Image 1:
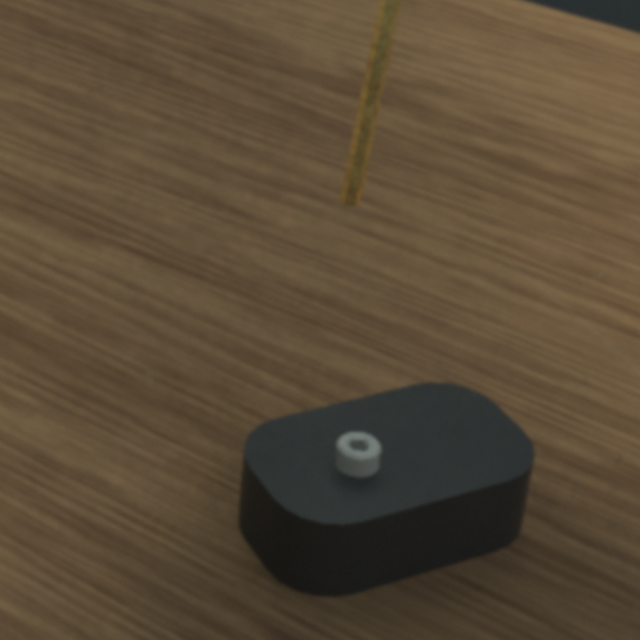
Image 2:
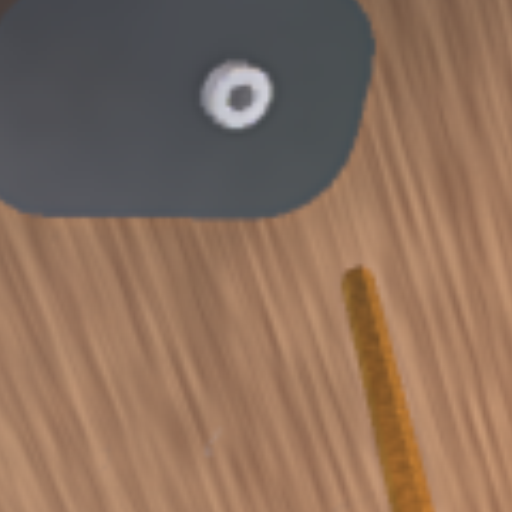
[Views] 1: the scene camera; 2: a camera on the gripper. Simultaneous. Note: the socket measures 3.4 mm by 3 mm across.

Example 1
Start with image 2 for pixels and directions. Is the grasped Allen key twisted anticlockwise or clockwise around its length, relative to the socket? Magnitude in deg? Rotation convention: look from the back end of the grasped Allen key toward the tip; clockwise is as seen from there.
Unclear from this view: somewhere between 8 deg clockwise and 21 deg anticlockwise. A closer look or another angle would help.
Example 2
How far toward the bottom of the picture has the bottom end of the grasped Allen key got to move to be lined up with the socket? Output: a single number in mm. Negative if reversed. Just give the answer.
-9.6
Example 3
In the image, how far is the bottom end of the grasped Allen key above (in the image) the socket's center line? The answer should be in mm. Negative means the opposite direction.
-9.6
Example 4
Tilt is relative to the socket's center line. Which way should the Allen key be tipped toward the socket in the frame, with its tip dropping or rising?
dropping
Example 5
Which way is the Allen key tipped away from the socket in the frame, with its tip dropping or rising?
rising
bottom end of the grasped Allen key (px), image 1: [349, 203]
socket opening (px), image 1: [359, 443]
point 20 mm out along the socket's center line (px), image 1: [371, 339]
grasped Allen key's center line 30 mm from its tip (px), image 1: [388, 11]
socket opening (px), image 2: [242, 98]
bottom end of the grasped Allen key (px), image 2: [356, 278]
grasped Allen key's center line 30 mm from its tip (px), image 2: [395, 439]
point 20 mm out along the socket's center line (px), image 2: [303, 138]
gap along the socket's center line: 39.0 mm
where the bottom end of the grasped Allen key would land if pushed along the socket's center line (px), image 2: [230, 179]
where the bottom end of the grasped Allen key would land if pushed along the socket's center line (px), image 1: [326, 411]
